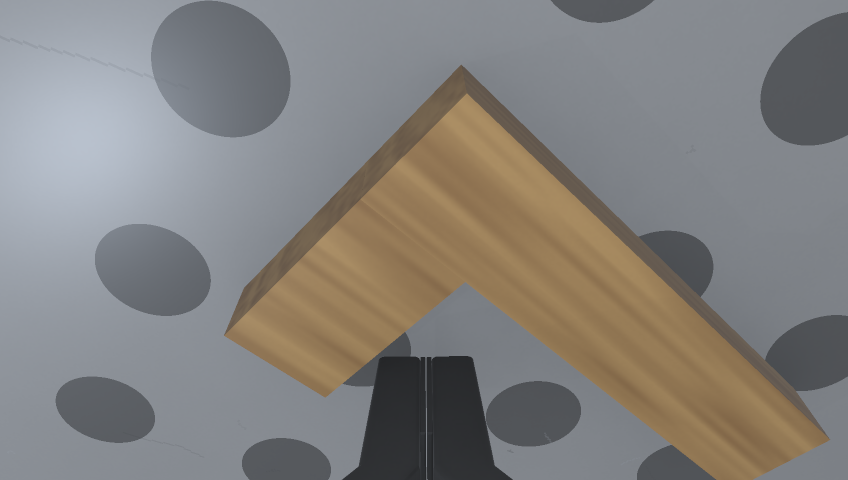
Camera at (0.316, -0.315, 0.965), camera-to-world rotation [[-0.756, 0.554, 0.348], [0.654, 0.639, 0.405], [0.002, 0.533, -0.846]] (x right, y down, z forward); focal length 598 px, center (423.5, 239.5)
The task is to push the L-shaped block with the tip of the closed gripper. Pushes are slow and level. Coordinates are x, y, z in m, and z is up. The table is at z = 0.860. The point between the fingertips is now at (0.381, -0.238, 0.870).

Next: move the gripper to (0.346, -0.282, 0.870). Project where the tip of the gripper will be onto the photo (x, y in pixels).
(413, 162)

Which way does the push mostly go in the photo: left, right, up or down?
up

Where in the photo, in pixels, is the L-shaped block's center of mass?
(547, 304)

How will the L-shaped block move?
It slides, and turns clockwise by about 40° (seen from above).

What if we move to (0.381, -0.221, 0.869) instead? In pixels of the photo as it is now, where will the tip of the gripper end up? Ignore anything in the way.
(473, 428)

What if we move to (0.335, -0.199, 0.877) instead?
(707, 416)
